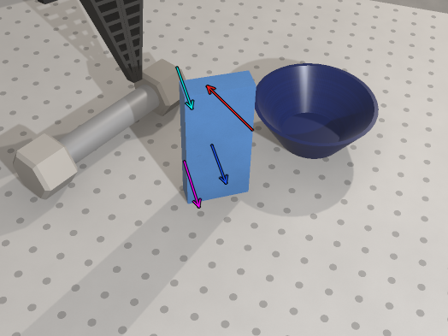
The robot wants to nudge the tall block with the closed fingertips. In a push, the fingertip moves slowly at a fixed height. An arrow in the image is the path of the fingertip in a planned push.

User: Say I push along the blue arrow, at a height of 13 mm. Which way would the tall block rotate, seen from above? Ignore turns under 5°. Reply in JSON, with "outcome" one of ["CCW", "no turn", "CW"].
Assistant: {"outcome": "CW"}
